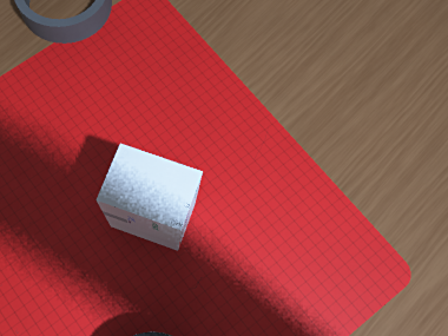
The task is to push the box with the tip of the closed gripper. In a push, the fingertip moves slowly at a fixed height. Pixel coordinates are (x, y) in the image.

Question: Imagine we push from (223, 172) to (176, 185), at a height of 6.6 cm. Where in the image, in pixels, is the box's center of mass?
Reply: (151, 202)

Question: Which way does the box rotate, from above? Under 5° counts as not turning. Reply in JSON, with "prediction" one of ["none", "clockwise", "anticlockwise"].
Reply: {"prediction": "none"}
